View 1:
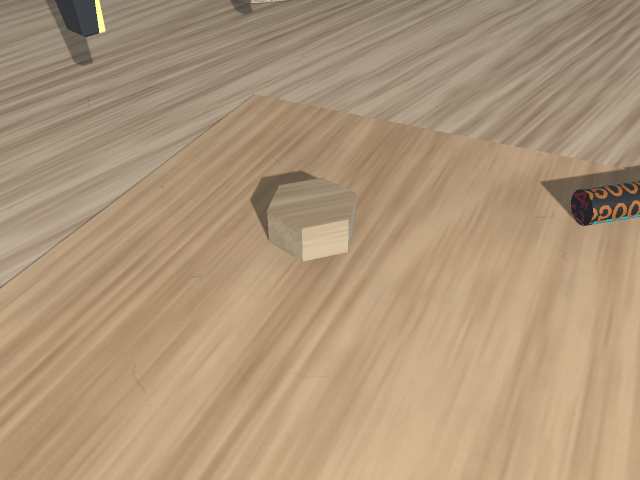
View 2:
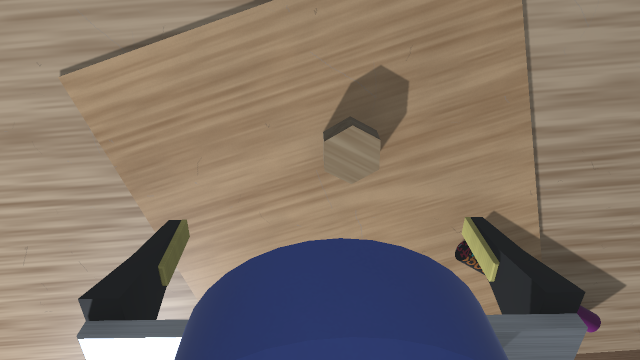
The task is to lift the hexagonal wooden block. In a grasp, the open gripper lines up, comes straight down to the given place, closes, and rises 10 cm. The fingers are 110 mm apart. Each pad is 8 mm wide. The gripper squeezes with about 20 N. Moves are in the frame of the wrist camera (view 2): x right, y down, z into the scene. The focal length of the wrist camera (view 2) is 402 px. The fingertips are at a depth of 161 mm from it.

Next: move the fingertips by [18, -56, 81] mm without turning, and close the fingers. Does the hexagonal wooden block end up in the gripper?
No.

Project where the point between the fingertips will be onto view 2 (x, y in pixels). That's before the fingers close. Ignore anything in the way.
[354, 117]

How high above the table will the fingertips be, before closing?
8 mm

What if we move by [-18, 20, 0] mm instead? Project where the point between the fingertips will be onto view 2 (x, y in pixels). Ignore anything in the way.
[282, 276]

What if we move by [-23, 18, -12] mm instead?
[264, 279]
